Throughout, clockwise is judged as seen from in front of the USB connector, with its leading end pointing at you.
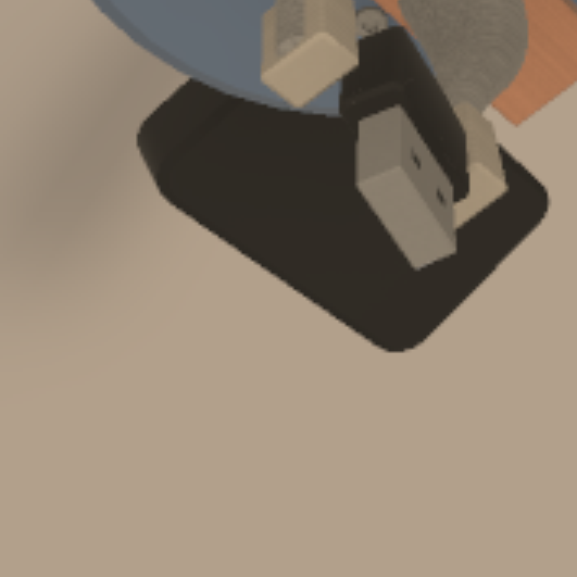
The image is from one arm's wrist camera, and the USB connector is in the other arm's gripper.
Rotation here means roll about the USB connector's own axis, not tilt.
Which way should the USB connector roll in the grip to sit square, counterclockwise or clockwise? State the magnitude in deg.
Counterclockwise, 15.5 degrees
